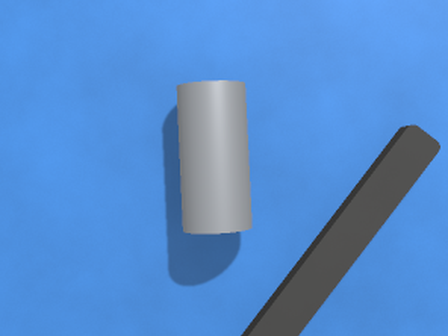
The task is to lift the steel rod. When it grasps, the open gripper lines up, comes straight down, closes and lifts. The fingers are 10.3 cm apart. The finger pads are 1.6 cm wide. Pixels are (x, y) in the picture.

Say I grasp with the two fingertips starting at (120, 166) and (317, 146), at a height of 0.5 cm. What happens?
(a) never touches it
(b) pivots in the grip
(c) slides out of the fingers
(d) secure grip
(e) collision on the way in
d
